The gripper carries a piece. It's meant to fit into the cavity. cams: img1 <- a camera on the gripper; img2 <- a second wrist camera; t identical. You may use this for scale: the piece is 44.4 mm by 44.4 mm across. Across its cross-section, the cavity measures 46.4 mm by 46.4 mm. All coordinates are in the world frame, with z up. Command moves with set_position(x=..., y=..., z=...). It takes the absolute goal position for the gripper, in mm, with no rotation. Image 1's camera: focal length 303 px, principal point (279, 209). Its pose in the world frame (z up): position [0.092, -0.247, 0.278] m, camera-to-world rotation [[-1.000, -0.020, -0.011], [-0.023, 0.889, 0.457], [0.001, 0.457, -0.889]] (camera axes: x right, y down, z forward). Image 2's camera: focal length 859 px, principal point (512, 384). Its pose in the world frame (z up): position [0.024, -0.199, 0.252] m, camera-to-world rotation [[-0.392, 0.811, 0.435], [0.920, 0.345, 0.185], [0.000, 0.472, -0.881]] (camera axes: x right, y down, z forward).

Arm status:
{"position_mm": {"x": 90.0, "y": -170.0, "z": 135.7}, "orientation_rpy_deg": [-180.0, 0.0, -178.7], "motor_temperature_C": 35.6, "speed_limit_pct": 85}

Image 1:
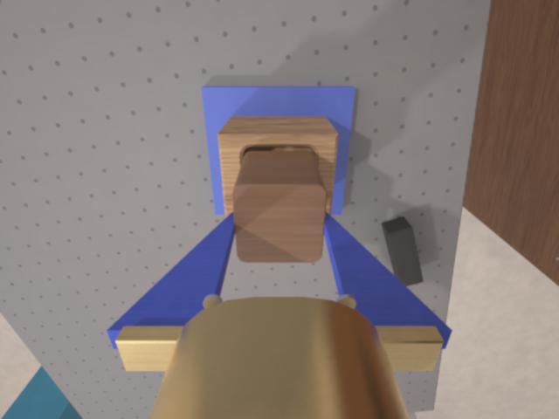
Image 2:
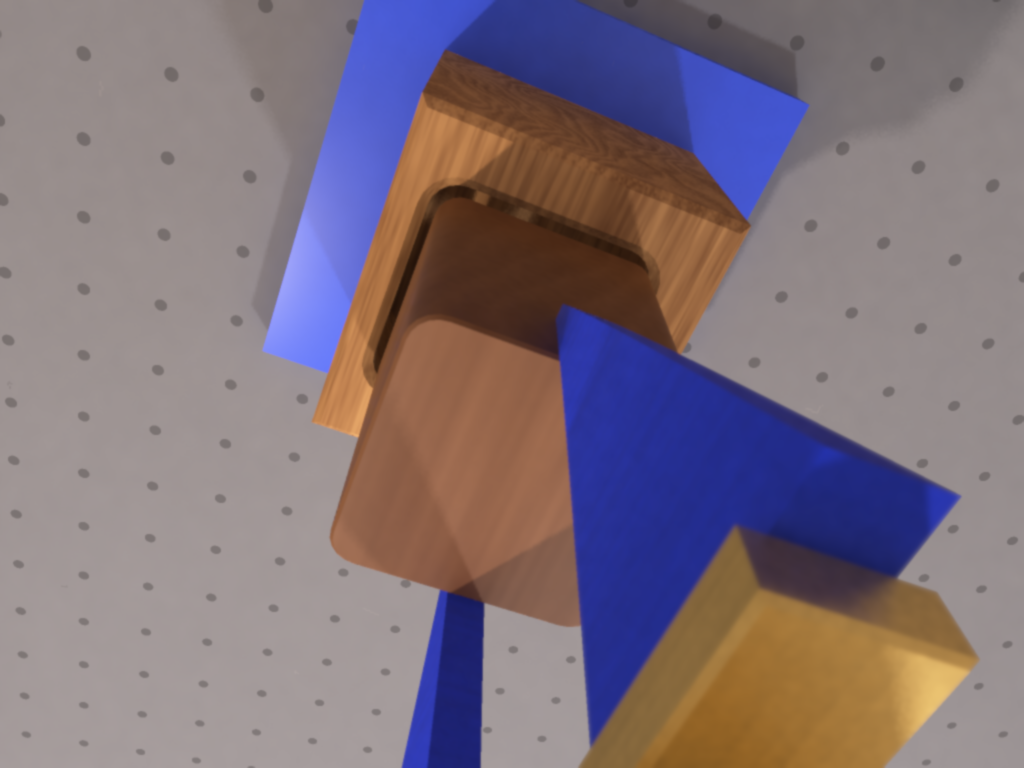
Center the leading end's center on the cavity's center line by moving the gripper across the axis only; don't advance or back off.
set_position(x=90.0, y=-170.8, z=135.7)
